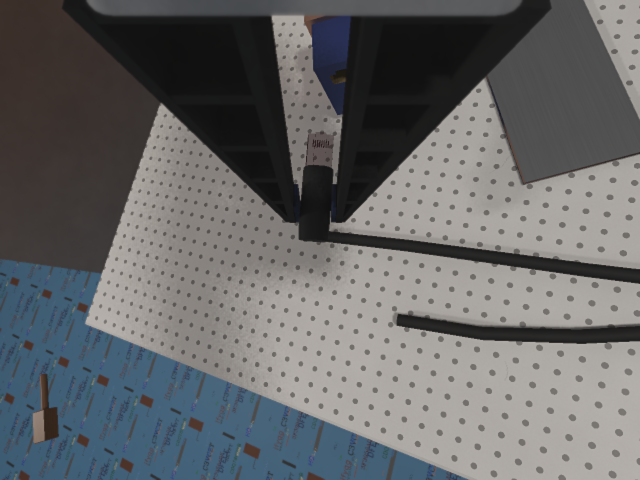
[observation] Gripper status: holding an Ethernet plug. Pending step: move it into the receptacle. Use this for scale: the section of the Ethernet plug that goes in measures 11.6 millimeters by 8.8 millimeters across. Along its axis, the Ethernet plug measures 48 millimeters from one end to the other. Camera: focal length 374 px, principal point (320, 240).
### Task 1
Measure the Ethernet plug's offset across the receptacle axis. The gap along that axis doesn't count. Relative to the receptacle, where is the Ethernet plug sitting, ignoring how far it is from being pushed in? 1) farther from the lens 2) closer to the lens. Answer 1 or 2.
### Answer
2

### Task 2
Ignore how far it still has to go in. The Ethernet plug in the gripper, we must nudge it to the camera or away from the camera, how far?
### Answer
Away from the camera, 7 mm.

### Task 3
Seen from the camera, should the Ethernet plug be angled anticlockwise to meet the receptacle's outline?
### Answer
Yes

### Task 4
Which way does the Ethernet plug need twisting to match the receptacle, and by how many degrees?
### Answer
Counterclockwise, 19°

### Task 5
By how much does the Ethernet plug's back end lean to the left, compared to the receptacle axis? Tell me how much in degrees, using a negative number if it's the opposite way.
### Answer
7

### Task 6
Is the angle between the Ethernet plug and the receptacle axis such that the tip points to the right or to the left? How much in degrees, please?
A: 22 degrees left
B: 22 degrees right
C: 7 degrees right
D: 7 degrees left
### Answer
C

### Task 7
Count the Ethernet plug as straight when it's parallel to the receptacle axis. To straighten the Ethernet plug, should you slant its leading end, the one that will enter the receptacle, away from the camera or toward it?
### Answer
away

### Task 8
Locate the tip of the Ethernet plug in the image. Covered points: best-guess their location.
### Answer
(321, 136)

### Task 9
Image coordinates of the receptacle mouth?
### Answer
(343, 77)

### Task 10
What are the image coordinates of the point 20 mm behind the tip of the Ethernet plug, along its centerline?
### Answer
(317, 179)

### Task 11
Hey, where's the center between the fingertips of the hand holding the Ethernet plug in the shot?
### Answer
(315, 212)

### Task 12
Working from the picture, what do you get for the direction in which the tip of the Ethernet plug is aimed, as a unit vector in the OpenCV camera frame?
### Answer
[0.07, -0.99, 0.10]

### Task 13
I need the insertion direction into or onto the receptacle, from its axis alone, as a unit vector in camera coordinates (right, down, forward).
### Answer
[-0.04, -0.97, 0.23]

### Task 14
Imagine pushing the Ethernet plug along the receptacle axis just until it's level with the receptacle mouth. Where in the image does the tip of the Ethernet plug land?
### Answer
(318, 69)
